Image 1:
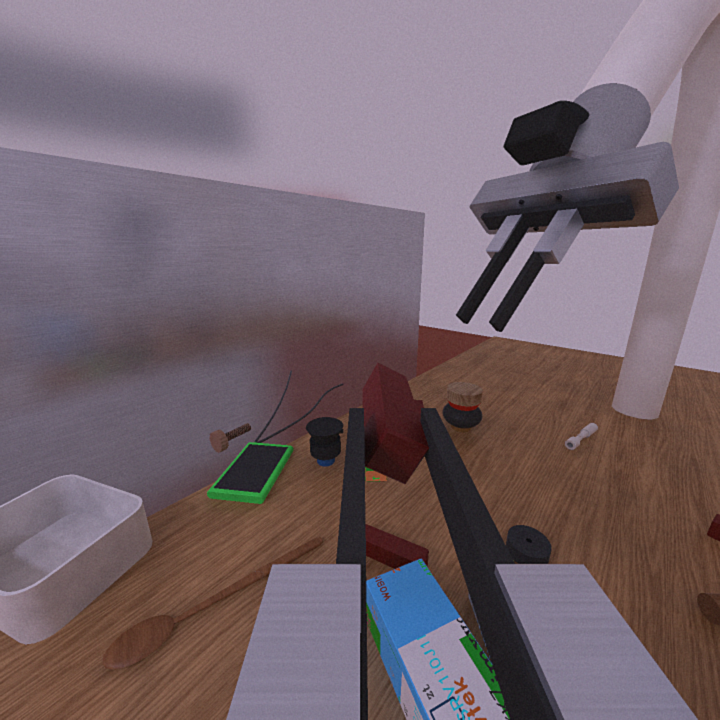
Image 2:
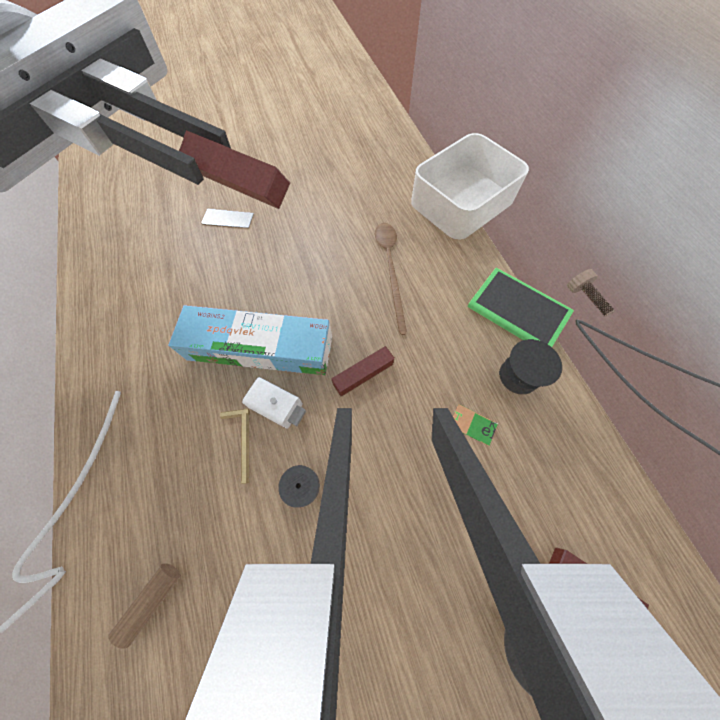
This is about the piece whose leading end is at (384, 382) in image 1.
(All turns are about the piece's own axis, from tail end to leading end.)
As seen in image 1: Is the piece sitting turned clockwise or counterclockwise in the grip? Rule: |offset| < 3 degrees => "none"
Clockwise

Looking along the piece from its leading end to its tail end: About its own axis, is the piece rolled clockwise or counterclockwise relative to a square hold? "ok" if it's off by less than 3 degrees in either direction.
Counterclockwise
